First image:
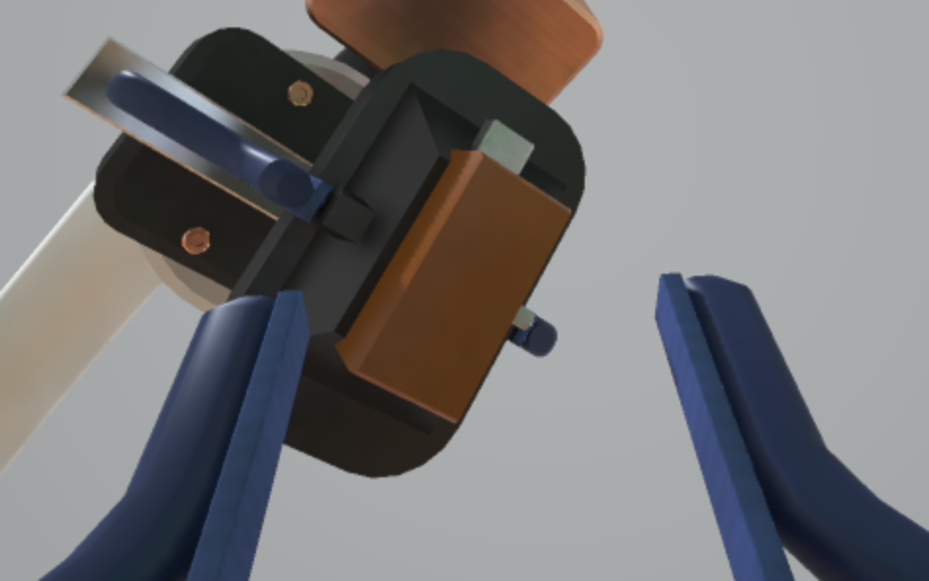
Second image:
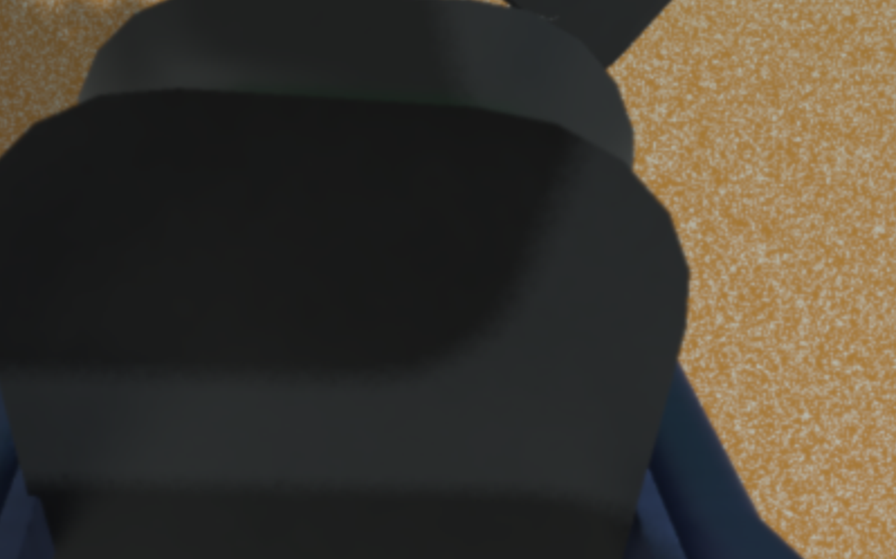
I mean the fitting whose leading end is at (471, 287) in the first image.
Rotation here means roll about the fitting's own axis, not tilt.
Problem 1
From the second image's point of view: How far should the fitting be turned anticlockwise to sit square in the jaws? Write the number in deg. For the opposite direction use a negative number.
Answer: 2
